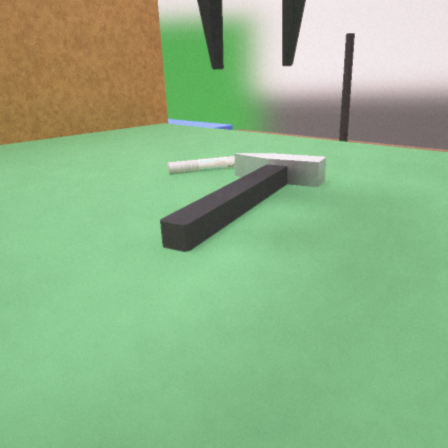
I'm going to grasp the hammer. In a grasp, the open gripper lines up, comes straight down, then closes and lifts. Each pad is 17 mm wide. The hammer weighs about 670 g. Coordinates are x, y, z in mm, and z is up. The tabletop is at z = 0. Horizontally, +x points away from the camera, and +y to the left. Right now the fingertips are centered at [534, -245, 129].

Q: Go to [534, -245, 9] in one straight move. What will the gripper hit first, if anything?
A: Nothing
